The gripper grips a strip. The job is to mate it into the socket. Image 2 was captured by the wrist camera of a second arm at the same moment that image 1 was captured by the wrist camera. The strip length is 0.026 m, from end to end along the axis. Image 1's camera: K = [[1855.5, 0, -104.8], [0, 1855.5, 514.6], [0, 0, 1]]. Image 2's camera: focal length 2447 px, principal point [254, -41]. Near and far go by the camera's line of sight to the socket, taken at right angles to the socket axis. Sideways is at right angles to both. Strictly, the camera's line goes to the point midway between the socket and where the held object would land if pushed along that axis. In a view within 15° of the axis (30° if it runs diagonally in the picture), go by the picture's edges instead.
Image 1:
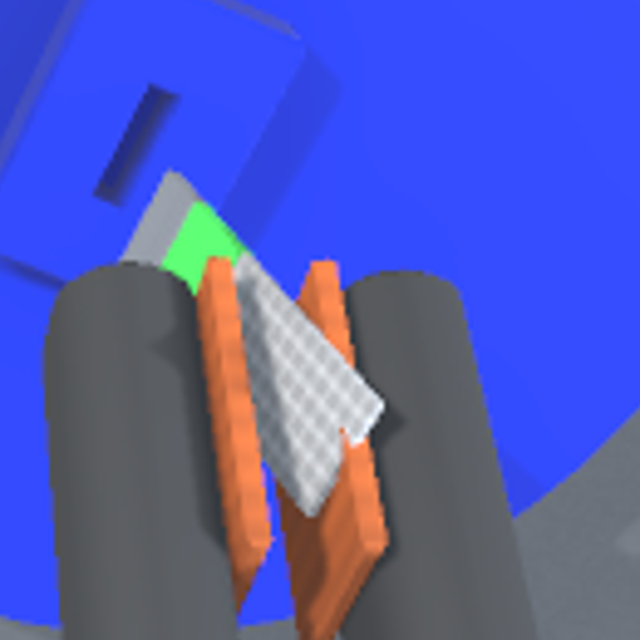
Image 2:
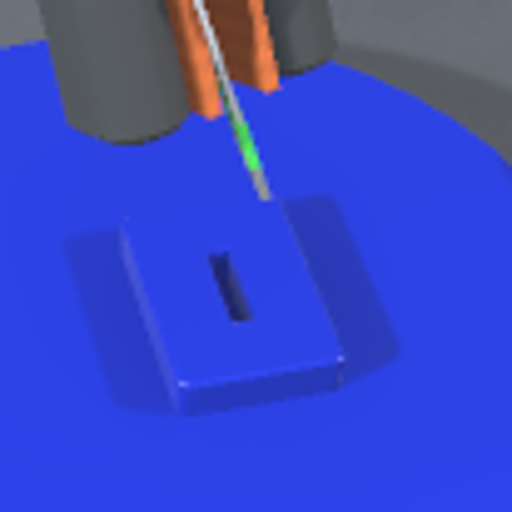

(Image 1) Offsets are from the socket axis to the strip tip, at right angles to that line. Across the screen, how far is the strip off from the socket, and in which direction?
1 mm to the left

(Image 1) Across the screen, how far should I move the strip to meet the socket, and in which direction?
1 mm to the right

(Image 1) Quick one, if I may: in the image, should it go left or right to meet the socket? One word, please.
right

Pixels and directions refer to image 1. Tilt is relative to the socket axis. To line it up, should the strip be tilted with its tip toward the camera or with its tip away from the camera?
Tilt it 13° with its tip away from the camera.

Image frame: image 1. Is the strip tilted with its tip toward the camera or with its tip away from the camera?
It's tilted 13° with its tip toward the camera.

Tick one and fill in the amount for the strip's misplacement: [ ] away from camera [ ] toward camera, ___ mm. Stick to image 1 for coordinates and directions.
Toward camera, 1 mm

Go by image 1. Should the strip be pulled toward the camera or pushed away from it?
pushed

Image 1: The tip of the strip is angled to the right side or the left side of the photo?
It is angled to the left side.

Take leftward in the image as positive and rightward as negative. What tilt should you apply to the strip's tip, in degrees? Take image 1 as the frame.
-12°

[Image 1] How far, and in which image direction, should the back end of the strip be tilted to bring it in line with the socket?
12° to the left

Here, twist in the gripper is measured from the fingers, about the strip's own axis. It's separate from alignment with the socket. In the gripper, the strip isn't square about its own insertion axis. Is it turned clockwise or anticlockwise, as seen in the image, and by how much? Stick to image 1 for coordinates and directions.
clockwise, 21°

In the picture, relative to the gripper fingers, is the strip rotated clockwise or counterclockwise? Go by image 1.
It's rotated clockwise.

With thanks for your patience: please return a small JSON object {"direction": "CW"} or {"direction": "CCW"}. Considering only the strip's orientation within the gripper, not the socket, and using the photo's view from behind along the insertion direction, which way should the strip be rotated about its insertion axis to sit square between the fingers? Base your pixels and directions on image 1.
{"direction": "CCW"}
